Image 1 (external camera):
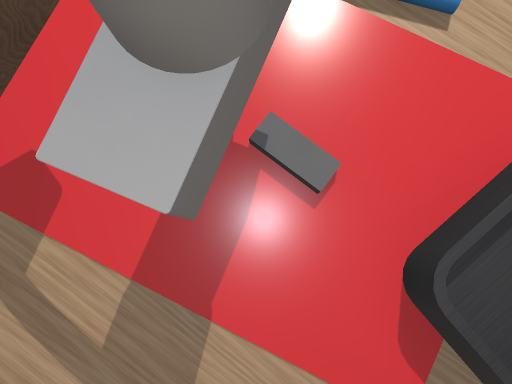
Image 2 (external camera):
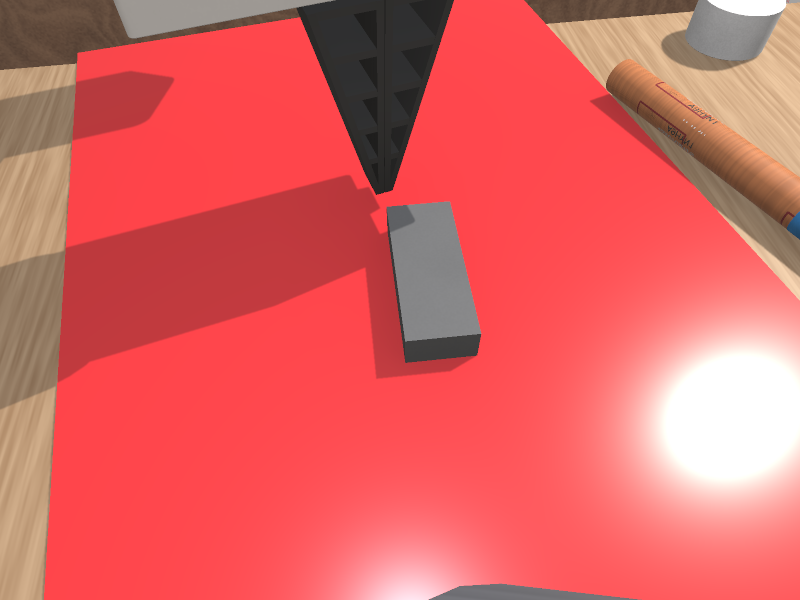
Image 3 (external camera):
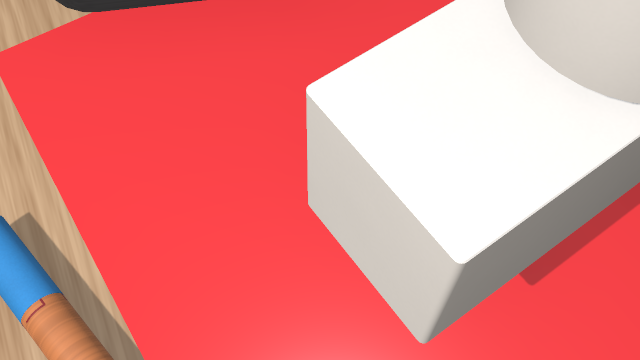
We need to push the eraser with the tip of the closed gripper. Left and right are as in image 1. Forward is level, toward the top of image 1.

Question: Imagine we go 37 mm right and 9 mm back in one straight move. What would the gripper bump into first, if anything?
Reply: The eraser
